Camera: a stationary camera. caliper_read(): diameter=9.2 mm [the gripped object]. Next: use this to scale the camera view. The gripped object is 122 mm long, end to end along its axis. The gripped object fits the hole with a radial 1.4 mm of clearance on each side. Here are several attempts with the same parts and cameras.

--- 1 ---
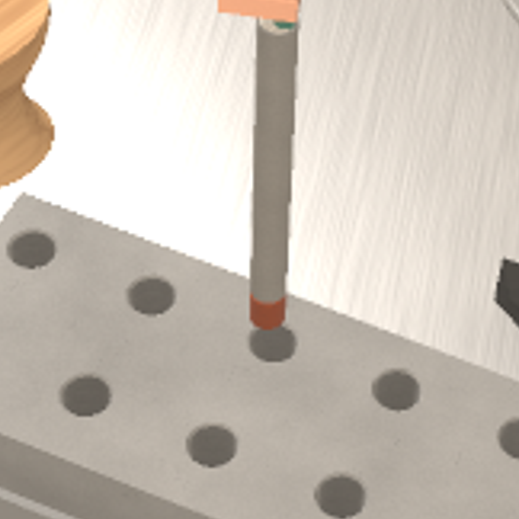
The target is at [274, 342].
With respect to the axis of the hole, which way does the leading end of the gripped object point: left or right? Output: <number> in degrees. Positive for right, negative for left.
0
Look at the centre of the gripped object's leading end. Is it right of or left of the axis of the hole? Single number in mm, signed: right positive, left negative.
-2.0
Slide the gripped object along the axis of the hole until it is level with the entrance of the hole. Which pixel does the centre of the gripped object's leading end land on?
[266, 341]
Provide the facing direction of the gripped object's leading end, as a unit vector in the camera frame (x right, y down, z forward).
[-0.13, 0.65, 0.74]
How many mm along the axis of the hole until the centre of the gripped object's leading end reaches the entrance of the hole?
10.4 mm

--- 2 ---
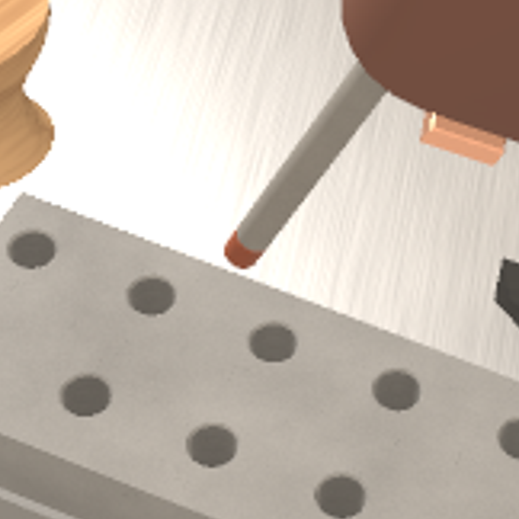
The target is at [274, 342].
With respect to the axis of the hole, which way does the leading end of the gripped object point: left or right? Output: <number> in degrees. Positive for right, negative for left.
-16
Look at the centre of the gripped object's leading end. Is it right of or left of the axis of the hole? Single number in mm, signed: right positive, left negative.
-9.4
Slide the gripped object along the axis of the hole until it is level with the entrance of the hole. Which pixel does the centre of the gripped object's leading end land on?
[238, 309]
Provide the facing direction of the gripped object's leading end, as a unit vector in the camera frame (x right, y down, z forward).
[-0.42, 0.43, 0.80]
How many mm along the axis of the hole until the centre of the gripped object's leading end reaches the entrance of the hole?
23.6 mm

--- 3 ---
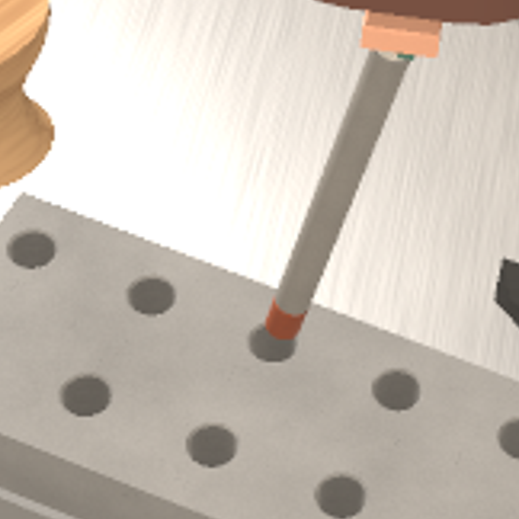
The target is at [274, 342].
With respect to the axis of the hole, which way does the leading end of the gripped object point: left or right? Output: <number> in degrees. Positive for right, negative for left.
-11
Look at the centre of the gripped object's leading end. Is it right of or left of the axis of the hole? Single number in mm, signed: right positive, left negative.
1.8
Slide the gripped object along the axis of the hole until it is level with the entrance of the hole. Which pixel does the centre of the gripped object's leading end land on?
[280, 342]
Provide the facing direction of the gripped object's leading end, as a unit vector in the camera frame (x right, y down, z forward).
[-0.33, 0.63, 0.71]
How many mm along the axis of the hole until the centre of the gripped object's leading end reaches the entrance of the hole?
6.6 mm

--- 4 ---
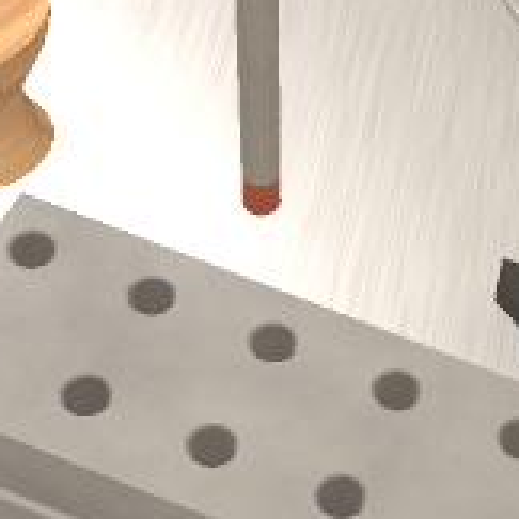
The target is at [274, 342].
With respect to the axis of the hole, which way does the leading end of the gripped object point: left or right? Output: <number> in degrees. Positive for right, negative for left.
2
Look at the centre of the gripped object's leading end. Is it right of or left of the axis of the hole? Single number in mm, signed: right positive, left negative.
-4.6
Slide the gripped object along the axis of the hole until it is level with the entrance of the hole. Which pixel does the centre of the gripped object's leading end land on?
[256, 338]
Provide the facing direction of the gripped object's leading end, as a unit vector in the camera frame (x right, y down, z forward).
[-0.10, 0.65, 0.76]
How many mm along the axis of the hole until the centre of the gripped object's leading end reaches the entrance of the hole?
54.6 mm

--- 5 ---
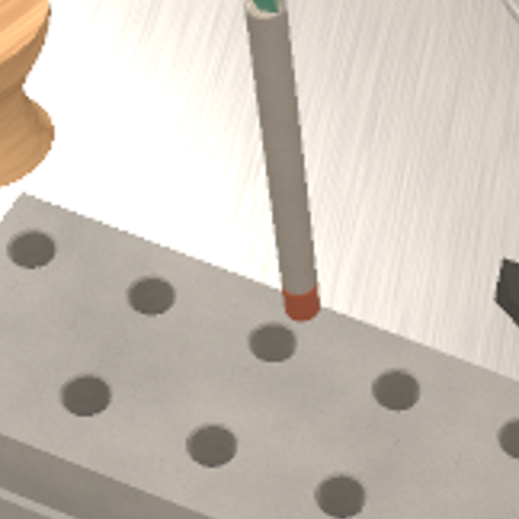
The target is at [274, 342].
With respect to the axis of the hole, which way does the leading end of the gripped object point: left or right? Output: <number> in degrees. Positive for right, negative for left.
7
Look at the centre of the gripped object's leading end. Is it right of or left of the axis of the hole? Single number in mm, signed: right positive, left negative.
6.8
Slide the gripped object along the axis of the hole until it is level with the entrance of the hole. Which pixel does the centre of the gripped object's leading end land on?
[300, 336]
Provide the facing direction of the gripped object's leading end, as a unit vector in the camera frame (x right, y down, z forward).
[-0.03, 0.67, 0.74]
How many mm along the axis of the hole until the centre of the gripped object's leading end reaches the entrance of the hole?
11.6 mm

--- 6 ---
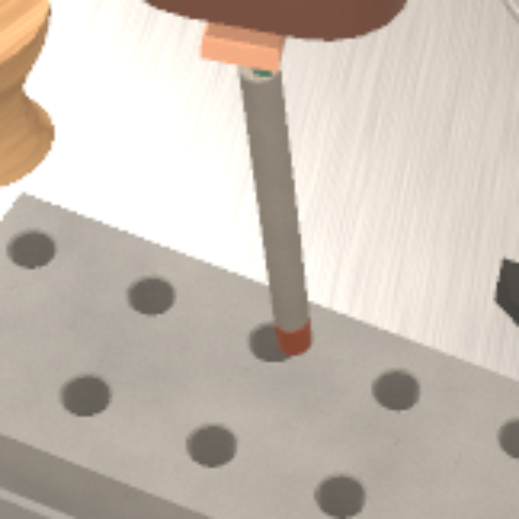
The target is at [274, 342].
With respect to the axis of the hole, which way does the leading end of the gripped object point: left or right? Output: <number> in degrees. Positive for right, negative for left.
6
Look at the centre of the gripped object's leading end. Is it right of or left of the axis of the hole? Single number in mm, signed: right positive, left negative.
5.4
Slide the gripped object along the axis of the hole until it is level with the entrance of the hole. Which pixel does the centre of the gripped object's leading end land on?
[294, 345]
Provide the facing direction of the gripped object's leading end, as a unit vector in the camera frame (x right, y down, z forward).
[-0.04, 0.63, 0.78]
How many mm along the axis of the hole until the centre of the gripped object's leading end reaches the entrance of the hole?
1.1 mm

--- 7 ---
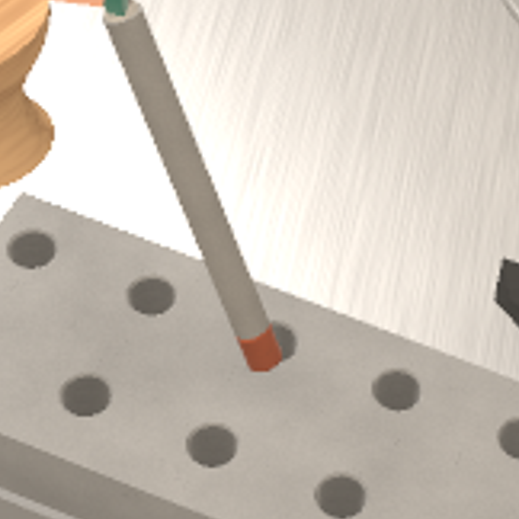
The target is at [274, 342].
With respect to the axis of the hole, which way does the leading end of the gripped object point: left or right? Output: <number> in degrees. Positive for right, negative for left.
19
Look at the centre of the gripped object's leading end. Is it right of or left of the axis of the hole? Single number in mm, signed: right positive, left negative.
-1.7
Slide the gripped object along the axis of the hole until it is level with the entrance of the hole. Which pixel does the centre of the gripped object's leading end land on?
[266, 366]
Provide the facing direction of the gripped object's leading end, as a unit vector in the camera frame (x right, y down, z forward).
[0.21, 0.79, 0.58]
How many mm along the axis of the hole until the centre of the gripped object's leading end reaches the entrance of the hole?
1.6 mm

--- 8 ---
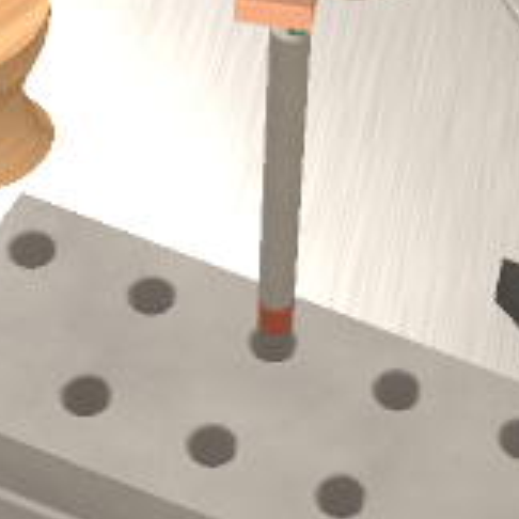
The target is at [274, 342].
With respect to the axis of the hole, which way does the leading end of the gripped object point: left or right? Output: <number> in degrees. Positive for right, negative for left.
0
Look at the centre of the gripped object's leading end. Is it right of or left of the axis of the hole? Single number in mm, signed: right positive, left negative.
0.0
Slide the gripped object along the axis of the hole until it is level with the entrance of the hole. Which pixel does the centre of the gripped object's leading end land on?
[274, 342]
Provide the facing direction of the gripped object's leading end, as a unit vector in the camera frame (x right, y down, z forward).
[-0.14, 0.66, 0.74]
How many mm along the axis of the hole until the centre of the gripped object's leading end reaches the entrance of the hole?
7.6 mm
